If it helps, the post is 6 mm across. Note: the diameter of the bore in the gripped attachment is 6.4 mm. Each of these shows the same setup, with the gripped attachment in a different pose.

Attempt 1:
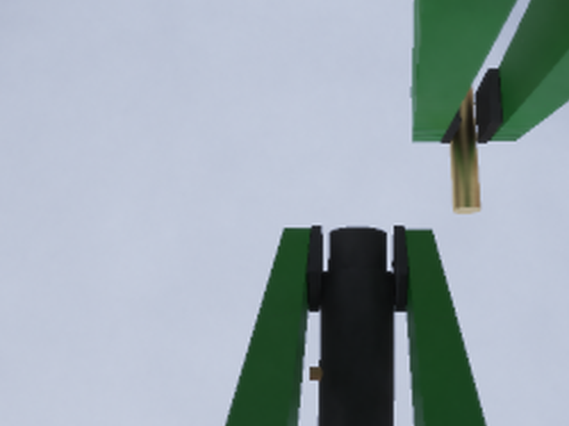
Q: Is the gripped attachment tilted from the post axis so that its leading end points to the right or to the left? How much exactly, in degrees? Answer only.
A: 0.0°
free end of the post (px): (466, 210)
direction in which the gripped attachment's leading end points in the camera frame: [0.02, -0.89, 0.45]

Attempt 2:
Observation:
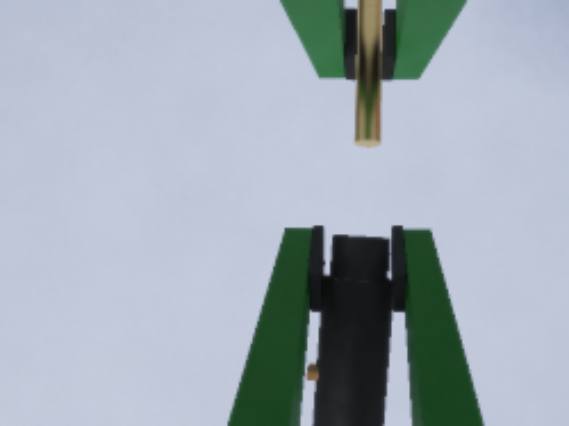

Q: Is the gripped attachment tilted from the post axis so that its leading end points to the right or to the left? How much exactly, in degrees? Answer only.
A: 2.4° right
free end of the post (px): (367, 143)
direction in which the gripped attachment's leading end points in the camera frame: [0.07, -0.97, 0.23]

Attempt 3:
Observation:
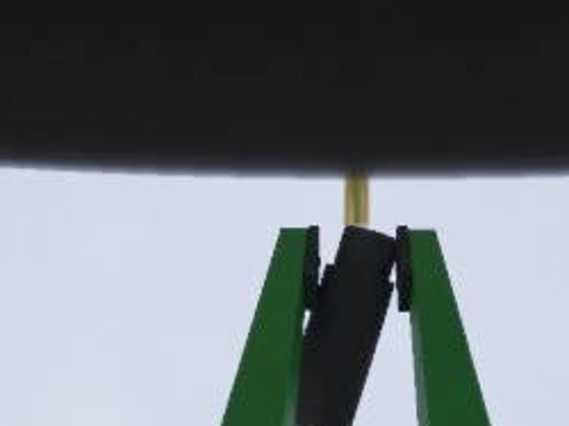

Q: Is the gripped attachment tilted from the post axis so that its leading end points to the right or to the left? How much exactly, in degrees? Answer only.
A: 16.1° right
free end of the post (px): (356, 225)
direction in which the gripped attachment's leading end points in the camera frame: [0.29, -0.89, 0.36]
